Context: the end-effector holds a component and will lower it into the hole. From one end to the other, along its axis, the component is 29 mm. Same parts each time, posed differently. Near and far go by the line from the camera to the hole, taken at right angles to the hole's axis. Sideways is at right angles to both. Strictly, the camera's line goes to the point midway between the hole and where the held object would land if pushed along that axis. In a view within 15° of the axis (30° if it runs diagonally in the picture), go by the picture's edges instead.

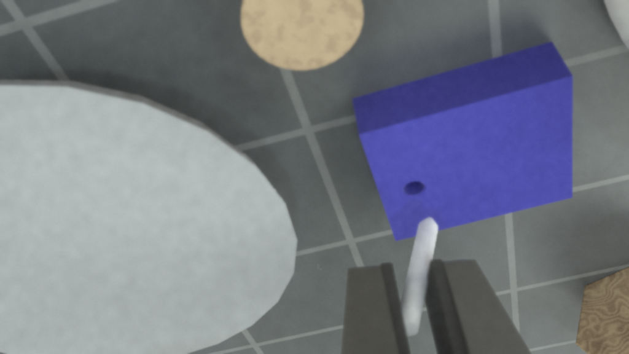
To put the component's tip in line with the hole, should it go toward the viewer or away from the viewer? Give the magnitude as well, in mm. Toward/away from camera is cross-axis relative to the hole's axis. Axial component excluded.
3 mm away
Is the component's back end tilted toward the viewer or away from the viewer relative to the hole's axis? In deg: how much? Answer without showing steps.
13° toward
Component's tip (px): [429, 219]

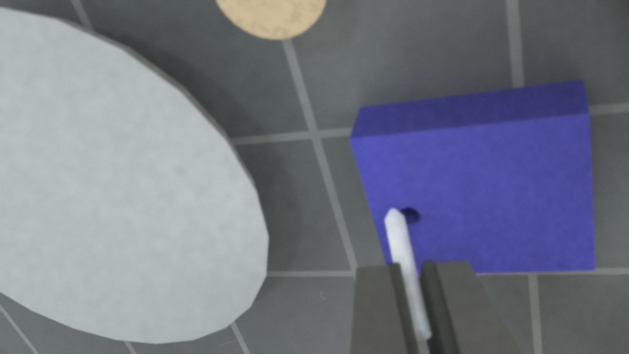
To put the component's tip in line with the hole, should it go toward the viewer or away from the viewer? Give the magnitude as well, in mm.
1 mm away
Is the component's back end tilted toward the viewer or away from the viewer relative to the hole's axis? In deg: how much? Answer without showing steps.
7° away
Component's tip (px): [392, 210]

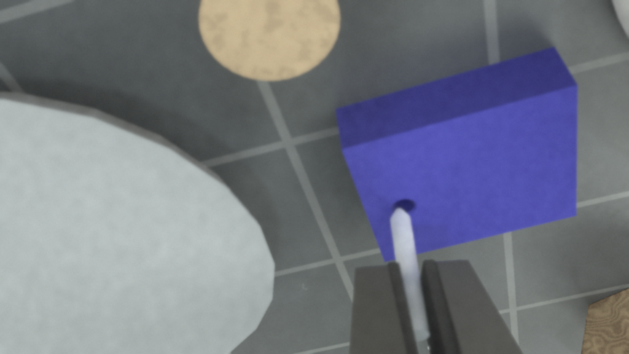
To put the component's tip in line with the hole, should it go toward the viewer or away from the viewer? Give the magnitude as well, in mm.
0 mm
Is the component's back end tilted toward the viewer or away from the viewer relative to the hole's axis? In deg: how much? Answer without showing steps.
1° toward
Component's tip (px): [398, 210]

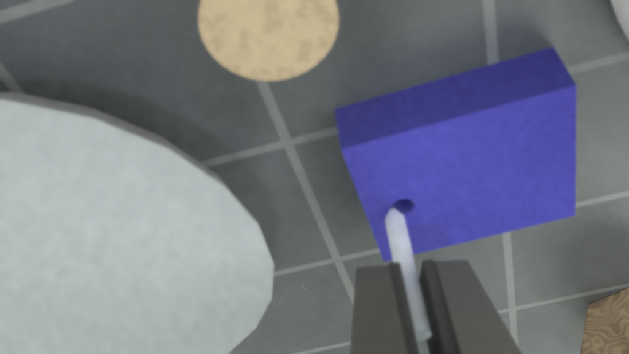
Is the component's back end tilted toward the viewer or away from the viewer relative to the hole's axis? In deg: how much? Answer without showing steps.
0°
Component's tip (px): [392, 210]

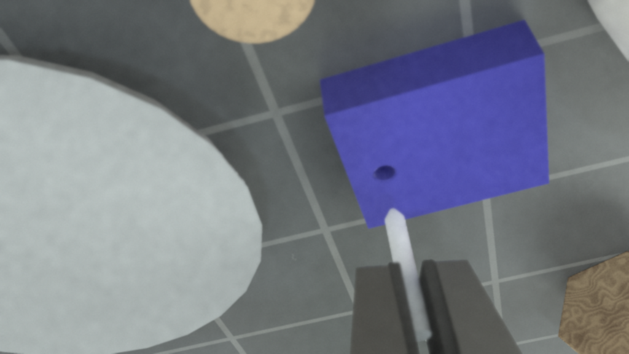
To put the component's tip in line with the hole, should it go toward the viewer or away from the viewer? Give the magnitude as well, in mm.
0 mm
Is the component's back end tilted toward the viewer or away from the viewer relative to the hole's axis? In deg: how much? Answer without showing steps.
0°
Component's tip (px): [392, 210]

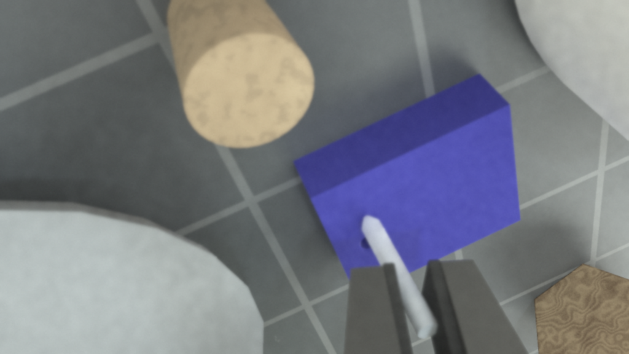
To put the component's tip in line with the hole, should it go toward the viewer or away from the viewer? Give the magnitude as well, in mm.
8 mm away
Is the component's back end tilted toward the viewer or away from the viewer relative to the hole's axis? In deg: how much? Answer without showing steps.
0°
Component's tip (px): [366, 217]

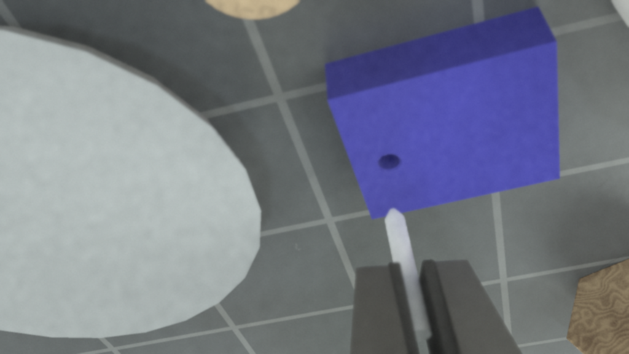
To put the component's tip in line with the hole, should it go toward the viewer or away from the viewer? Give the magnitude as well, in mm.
4 mm toward
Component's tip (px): [392, 210]

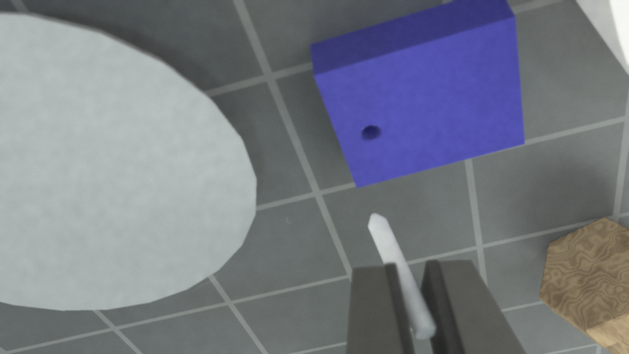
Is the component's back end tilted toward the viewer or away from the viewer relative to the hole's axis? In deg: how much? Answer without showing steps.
1° toward
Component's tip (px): [373, 215]
